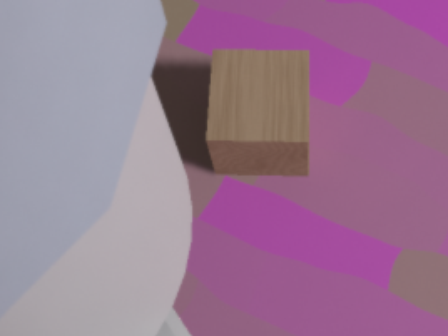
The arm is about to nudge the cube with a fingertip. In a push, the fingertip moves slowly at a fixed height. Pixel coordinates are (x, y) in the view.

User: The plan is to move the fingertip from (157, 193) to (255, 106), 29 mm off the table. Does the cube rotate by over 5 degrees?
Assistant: No
